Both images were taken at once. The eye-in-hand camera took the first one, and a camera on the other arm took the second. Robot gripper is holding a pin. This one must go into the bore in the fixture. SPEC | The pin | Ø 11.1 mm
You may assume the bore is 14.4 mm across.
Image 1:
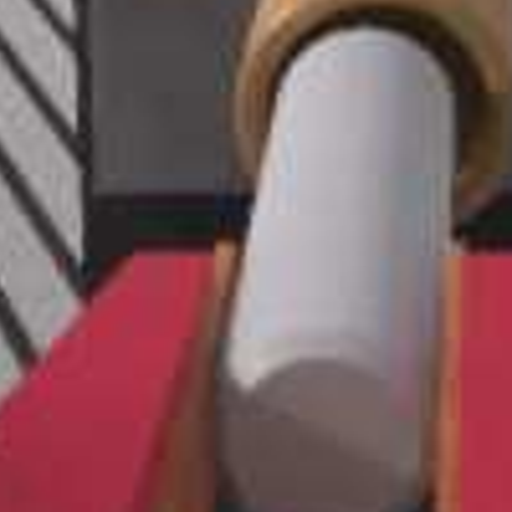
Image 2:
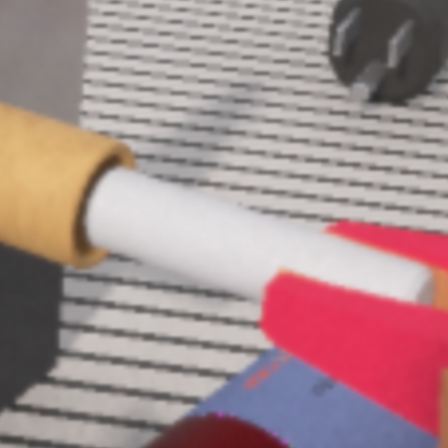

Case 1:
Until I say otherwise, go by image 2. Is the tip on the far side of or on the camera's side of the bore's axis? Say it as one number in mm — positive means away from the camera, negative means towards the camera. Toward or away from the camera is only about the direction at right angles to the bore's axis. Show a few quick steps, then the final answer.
Image 2: tip at (103, 204), bore at (104, 206)
Image 1: tip at (366, 107), bore at (378, 115)
Let g be the gap along the axis, d the offset away from image 2's camera, and s the offset downward in image 2
s ≈ -0.2 mm
In image 2 it looks -0.3 mm out along the axis: 0.9 g + 0.43 d = -0.3
In image 1 it looks -0.8 mm across the axis (right is positive): 0.91 d - 0.41 s = -0.8
Solving: g = 0.1 mm, d = -1.0 mm
Answer: -1.0

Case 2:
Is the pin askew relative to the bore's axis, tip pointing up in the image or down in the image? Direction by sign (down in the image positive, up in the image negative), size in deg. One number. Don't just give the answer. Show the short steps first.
Tip at (103, 204)
30 mm back along its center line: (304, 272)
If it were straight, that would be at (304, 272)
The difference has a component of 0.2 px down in the image
At about 7.86 px/mm, that's 0.2 / 7.86 = 0.0 mm
Its back end leans asin(0.0 / 30) = 0° that way
Answer: 0

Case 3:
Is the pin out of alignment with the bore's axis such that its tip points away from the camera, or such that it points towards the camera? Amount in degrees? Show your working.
If it were straight, the pin would be seen about 65° from end-on
It's seen about 65° from end-on
Its back end leans 65 - 65 = 0°
Answer: 0 degrees
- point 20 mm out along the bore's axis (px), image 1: (364, 240)
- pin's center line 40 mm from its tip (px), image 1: (330, 391)
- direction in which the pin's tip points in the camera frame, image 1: [0.00, -0.24, 0.97]
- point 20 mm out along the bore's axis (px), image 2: (236, 251)
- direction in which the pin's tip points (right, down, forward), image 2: [-0.87, -0.26, 0.42]
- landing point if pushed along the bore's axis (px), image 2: (102, 204)
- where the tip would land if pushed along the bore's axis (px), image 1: (366, 106)
